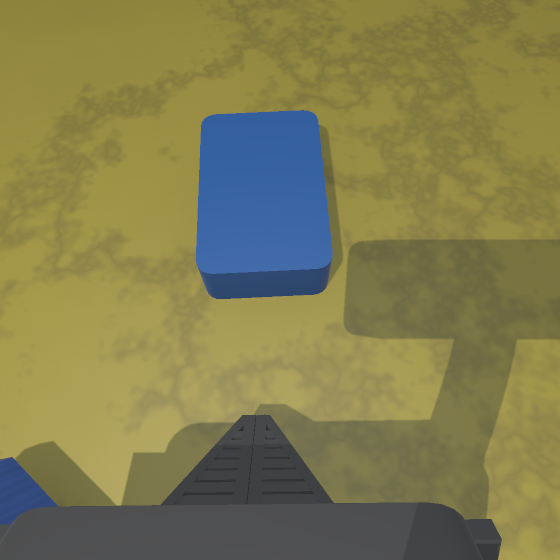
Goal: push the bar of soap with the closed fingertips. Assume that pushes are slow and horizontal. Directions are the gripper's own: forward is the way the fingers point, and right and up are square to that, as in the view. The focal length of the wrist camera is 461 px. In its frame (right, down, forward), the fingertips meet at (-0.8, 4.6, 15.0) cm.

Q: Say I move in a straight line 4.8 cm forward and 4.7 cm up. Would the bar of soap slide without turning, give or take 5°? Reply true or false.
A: true

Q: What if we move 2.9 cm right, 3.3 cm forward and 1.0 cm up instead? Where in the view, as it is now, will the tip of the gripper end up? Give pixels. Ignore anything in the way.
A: (334, 345)

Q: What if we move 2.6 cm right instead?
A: (335, 421)
